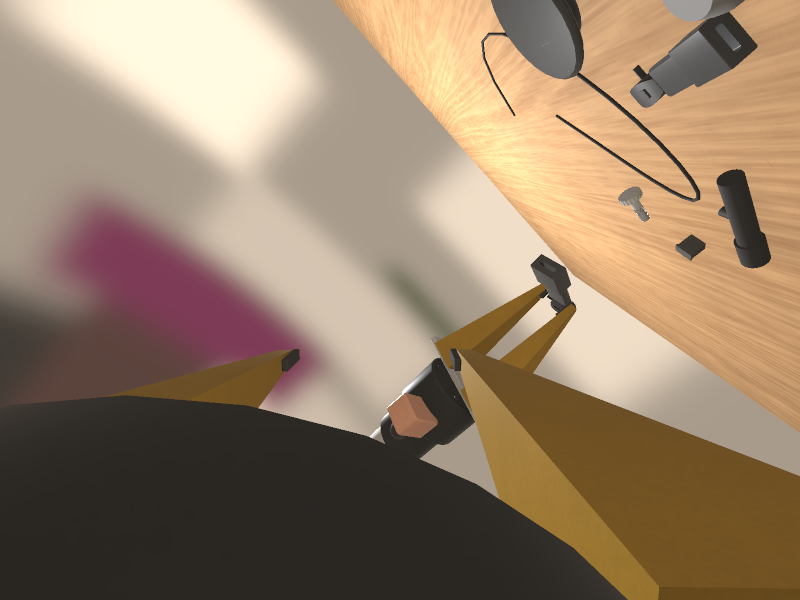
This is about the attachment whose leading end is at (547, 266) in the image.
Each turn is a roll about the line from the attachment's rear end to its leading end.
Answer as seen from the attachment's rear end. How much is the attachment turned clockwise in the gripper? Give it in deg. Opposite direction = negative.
+14
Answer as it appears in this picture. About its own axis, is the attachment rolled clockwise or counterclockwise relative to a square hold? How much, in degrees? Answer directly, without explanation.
counterclockwise, 14°
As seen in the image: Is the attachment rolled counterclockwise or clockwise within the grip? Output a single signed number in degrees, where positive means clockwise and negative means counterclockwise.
-14
